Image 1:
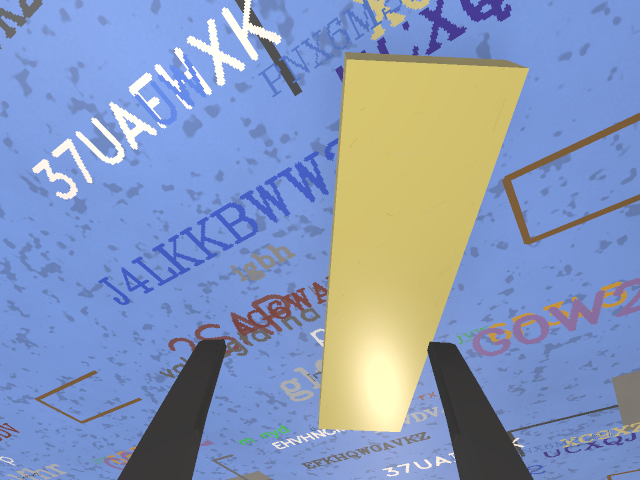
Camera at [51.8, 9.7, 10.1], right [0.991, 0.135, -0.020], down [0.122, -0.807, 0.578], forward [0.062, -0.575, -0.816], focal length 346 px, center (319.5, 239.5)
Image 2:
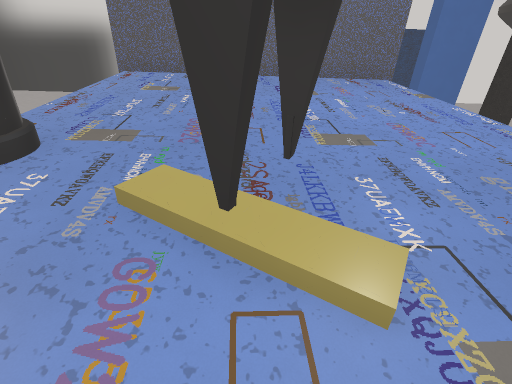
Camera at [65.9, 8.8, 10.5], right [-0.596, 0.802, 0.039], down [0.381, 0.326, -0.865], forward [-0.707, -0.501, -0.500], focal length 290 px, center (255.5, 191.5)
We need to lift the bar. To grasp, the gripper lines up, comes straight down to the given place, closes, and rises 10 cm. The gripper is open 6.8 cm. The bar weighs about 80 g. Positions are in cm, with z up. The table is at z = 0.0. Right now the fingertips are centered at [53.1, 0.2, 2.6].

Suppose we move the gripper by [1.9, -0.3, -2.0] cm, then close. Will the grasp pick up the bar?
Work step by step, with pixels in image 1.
Open fingertips: [286, 309] and [460, 311]
Their height above the table: 0.6 cm
Way in: clear.
The fingers overlap it by 0.7 cm from their tips.
Width at the pads: 4.1 cm
Once gripped, the pads press on it head-on.
Weight: about 80 g
Center of mass: [381, 304], 0.4 cm horizontally from the middle of where it's gripped
The pads can hold that.
Answer: Yes
